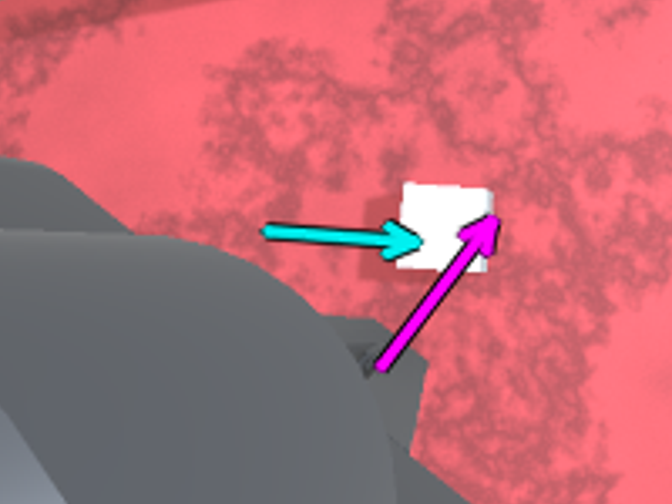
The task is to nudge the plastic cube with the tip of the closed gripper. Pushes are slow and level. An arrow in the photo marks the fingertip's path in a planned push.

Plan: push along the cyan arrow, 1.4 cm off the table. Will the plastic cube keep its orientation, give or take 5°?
No.
